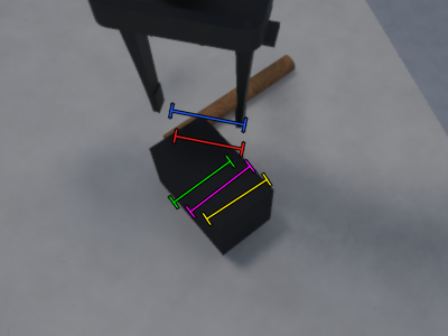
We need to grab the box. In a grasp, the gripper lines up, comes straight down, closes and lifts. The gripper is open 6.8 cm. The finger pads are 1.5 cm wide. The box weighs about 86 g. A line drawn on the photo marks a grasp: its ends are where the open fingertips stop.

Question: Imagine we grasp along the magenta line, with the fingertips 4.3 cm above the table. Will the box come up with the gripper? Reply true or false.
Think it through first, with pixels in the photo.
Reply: Open fingertips: (190, 211) and (250, 166)
Way in: clear.
The fingers overlap it by 1.8 cm from their tips.
Width at the pads: 5.6 cm
Once gripped, the pads press on it head-on.
Weight: about 86 g
Center of mass: (212, 185), 1.3 cm horizontally from the middle of where it's gripped
The pads can hold that.
Answer: true
